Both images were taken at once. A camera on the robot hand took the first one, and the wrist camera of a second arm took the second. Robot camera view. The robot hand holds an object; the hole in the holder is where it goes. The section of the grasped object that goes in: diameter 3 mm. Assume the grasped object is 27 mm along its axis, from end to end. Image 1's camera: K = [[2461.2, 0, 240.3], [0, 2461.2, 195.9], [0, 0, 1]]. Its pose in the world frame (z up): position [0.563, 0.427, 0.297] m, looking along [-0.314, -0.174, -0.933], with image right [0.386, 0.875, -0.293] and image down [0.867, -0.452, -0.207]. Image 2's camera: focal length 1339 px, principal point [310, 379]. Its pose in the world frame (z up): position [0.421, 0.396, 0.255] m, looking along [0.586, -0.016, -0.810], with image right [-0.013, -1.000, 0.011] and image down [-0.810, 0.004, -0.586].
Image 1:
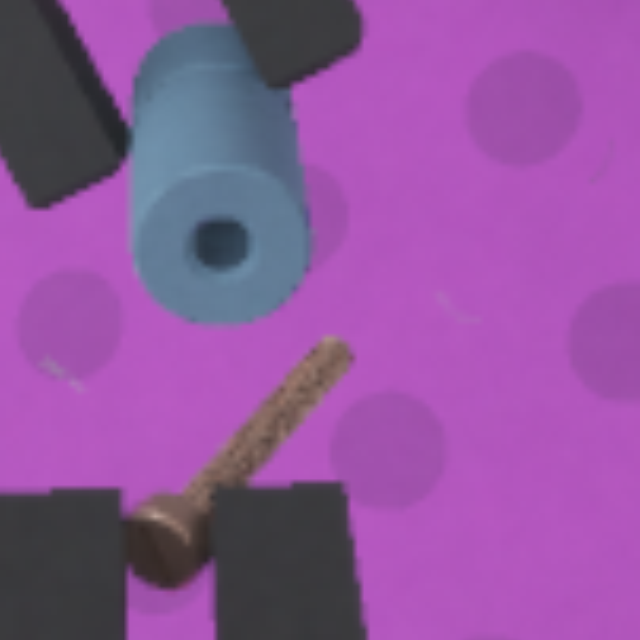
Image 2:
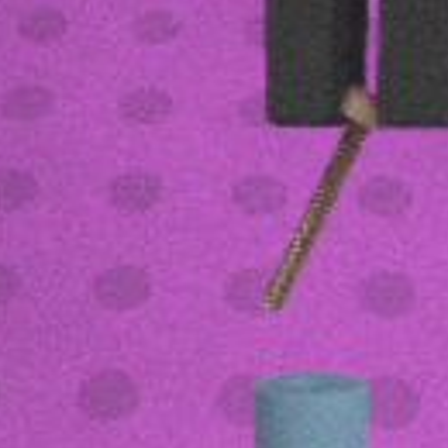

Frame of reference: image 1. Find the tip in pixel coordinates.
[335, 353]
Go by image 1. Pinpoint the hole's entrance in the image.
[222, 248]
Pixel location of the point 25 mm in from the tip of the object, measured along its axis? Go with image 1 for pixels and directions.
[172, 534]
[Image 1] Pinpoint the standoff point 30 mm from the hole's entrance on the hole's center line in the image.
[238, 467]
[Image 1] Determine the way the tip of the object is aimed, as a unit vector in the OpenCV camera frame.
[0.43, -0.40, 0.81]
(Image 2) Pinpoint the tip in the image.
[270, 306]
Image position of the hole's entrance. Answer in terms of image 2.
[310, 382]
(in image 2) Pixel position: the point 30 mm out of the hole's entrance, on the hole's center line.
[310, 112]
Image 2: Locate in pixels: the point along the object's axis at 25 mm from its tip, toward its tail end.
[363, 115]
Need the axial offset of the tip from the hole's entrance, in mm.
8 mm
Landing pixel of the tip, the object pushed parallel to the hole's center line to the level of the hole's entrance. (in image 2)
[271, 369]
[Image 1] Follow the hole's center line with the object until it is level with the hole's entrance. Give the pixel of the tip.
[327, 303]
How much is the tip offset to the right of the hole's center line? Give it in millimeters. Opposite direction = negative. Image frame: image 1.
7
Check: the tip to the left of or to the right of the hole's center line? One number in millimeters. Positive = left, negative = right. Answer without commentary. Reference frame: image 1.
-7
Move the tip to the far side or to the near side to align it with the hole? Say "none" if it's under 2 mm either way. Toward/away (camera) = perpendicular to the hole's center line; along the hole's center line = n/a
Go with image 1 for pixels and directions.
Near side
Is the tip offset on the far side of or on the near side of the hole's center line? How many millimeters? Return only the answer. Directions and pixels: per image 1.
Far side, 5 mm
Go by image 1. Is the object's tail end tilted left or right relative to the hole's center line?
Left
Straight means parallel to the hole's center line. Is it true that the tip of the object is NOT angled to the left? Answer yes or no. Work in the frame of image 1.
yes
